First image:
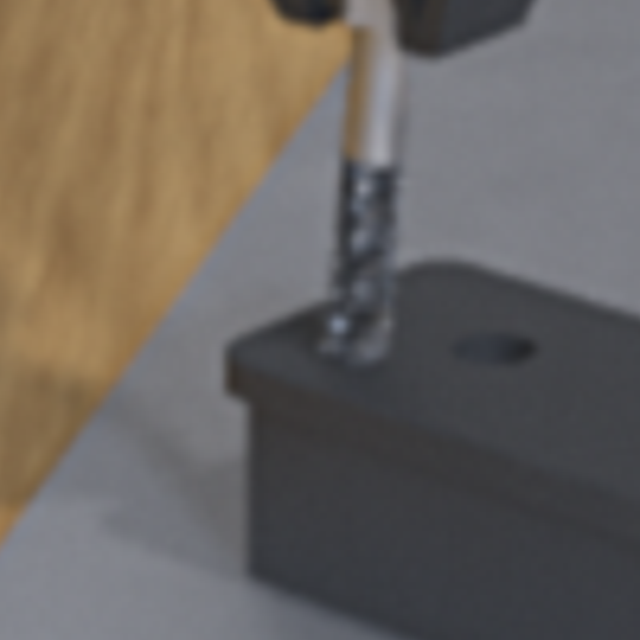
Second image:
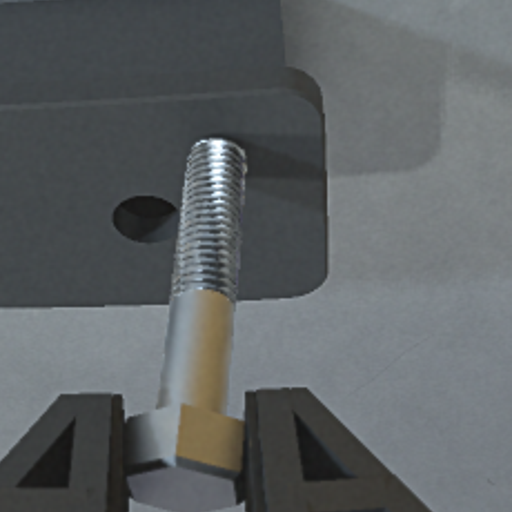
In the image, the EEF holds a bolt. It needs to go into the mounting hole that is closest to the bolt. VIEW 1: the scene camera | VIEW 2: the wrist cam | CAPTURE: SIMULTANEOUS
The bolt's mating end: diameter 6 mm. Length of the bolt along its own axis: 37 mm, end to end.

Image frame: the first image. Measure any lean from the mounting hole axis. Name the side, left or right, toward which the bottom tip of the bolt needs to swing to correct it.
right
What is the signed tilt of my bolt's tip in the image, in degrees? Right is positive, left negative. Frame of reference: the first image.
-5.2°
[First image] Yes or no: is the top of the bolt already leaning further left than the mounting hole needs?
no
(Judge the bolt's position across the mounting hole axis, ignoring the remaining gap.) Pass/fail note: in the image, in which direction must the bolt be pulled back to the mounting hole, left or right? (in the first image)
Right
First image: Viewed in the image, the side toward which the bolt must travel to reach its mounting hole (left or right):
Right
